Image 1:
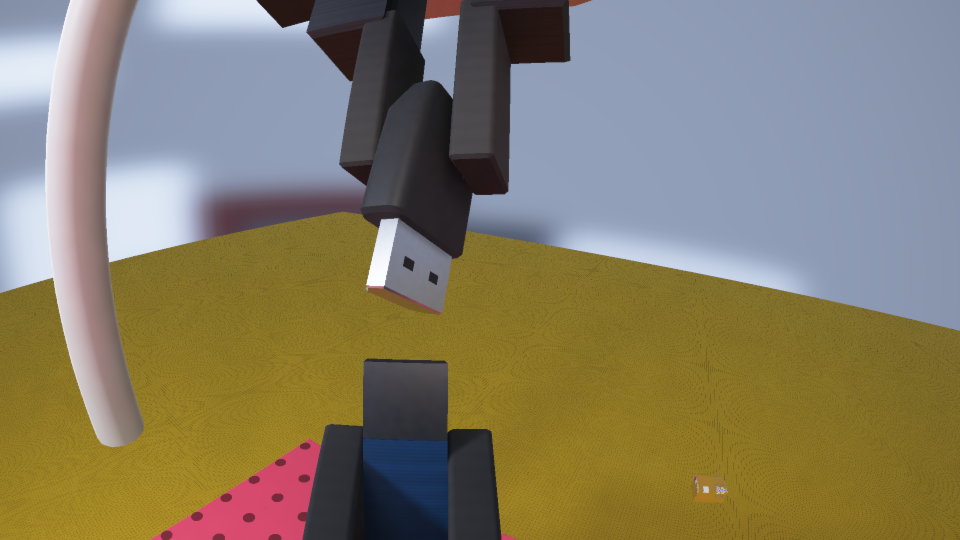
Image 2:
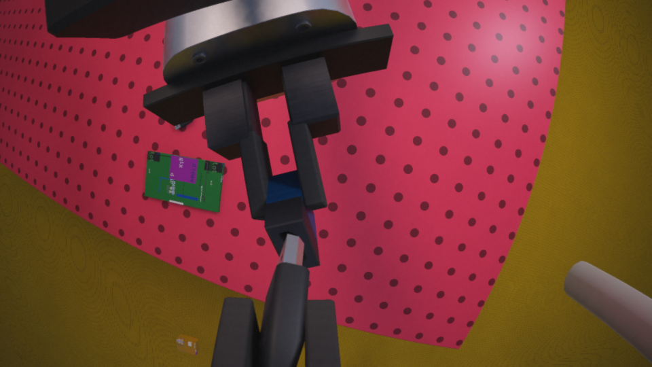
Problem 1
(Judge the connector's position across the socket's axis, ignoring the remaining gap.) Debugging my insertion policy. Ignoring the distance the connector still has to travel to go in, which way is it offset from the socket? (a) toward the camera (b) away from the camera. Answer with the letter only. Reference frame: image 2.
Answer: a
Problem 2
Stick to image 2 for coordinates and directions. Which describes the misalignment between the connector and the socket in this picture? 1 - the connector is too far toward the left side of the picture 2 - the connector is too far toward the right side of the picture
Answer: 1
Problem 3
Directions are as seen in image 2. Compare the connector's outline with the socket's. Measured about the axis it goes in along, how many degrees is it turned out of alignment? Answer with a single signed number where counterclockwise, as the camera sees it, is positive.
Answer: -30 degrees
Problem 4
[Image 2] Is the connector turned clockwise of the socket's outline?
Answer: Yes.
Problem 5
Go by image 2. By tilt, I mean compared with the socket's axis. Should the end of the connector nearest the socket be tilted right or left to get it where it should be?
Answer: left
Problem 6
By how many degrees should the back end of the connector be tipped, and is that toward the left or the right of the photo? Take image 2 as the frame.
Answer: 7°, toward the right.
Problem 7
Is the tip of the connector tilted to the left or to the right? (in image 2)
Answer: The tip is tilted to the right.
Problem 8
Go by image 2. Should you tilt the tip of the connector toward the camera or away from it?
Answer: away
